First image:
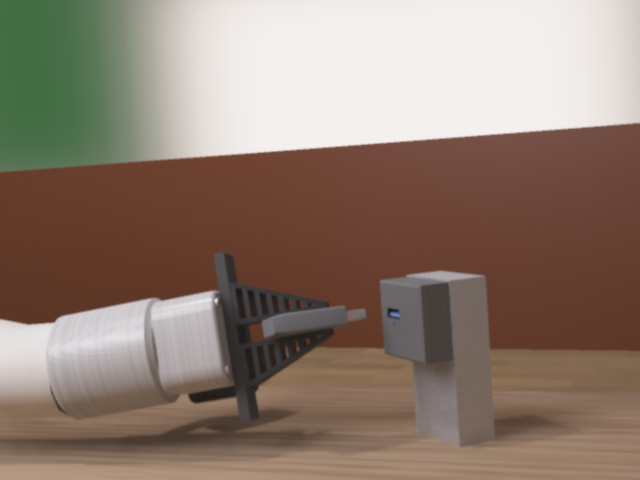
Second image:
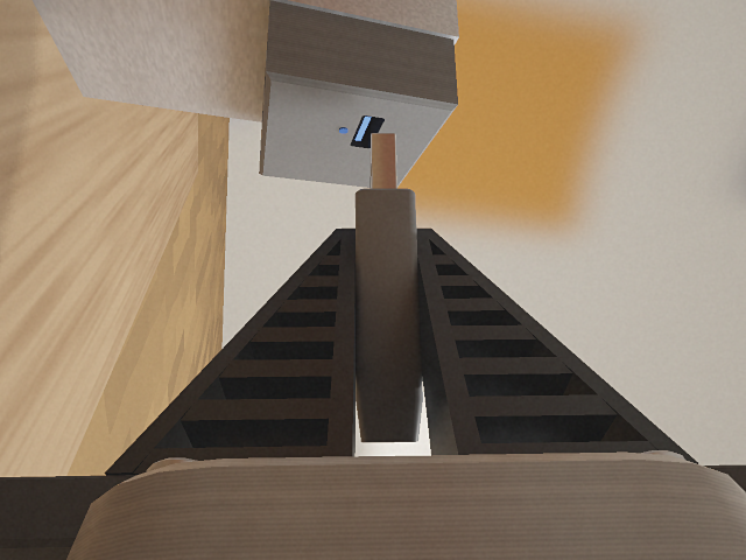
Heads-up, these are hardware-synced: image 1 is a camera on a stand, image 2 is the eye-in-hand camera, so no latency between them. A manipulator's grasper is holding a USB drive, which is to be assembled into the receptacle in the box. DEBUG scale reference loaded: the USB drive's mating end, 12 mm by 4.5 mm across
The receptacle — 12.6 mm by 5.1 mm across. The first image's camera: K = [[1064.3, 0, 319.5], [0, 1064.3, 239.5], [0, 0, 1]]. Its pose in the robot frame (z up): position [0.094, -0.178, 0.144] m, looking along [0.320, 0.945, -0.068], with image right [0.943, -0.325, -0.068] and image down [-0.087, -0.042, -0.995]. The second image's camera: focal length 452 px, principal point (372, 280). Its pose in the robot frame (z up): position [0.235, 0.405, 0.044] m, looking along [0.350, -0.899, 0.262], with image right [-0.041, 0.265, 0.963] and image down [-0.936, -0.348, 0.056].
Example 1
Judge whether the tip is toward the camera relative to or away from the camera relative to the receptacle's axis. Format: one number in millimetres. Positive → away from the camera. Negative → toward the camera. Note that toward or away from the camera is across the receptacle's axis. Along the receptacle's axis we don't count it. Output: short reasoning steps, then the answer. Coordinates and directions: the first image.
The first image: tip at (360, 314), receptacle at (393, 313)
The second image: tip at (382, 150), receptacle at (366, 132)
Let g be the gap along the axis, d the offset away from the first image's camera, and s the offset downward in the first image
s ≈ -1.6 mm
In the first image it looks 16.8 mm out along the axis: 0.88 g + 0.48 d = 16.8
In the second image it looks 3.1 mm out along the axis: 0.84 g - 0.53 d - 0.06 s = 3.1
Solving: g = 11.9 mm, d = 13.2 mm
=> 13.2
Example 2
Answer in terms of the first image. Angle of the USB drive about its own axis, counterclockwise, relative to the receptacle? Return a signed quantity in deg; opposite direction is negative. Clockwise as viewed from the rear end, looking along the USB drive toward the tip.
14
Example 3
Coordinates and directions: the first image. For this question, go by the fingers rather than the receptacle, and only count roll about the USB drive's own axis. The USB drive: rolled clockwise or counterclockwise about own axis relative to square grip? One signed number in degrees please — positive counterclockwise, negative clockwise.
0
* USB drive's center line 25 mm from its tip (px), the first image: (317, 320)
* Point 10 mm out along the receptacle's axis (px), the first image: (376, 315)
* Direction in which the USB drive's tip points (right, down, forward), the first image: [0.90, -0.09, 0.42]
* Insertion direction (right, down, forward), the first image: [0.90, -0.09, 0.42]
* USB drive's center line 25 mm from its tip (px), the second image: (384, 276)
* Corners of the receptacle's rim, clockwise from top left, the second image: (362, 114), (385, 118), (370, 148), (349, 145)
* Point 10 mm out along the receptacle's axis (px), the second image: (367, 173)
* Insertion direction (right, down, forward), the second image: [-0.01, -0.97, 0.25]
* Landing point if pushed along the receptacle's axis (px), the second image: (381, 96)
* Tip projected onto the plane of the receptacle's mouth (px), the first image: (381, 312)
